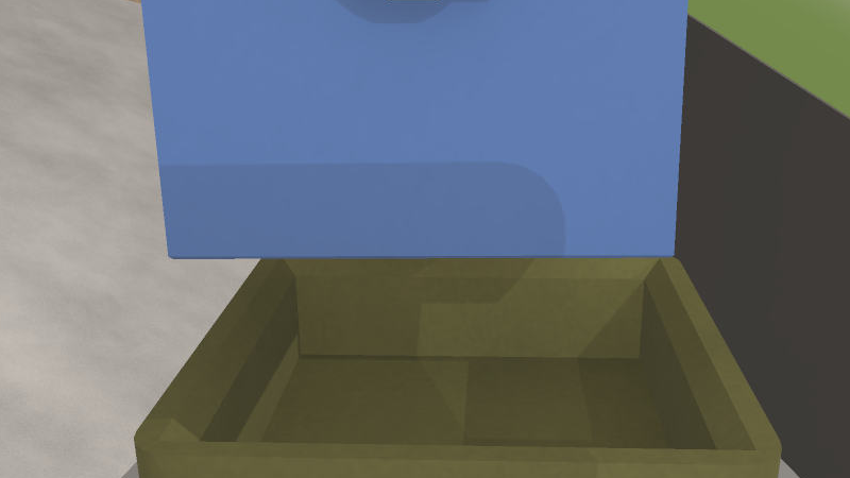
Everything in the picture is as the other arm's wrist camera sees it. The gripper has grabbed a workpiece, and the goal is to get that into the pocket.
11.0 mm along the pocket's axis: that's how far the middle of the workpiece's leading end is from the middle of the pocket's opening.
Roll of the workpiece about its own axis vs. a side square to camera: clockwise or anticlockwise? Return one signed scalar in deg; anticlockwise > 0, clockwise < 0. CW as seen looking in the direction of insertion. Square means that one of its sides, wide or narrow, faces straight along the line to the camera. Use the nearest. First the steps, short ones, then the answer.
Across its leading end, its midline runs from (233, 205) to (637, 203)
Square to the camera, that would run from (230, 208) to (635, 200)
So it's rolled about 4° clockwise
=> -4
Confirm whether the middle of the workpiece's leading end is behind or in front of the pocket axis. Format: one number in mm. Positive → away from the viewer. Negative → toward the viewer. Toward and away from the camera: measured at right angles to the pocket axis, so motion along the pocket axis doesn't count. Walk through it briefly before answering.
Leading end at (433, 204), pocket at (462, 329)
Gap along the axis ≈ 11.0 mm
Pushed straight in, it lands at (435, 306)
Its miss has a component of 23.5 px away from the viewer
Scale that way ≈ 3.69 px/mm
Offset = 23.5 / 3.69 = 6.4 mm
=> 6.4
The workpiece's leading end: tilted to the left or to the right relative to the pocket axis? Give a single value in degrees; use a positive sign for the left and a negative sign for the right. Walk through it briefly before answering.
Leading end at (433, 204)
10 mm back along its center line: (431, 104)
If it were straight, that would be at (432, 105)
The difference has a component of 0.8 px to the left
At about 10.27 px/mm, that's 0.8 / 10.27 = 0.1 mm
Its back end leans asin(0.1 / 10) = 1° that way, so its leading end points to the right
=> -1
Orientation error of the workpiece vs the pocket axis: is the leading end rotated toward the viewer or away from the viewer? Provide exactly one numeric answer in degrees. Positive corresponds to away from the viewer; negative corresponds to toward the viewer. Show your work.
If it were straight, the workpiece would be seen about 75° from end-on
It's seen about 78° from end-on
Its back end leans 78 - 75 = 3° away from the viewer, so its leading end points toward the viewer
=> -3
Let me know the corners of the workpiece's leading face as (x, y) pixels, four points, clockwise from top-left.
(168, 260), (277, 169), (614, 167), (673, 258)
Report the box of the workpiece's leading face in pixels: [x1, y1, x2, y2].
[168, 167, 673, 260]
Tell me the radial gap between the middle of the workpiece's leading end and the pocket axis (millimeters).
7.0 mm
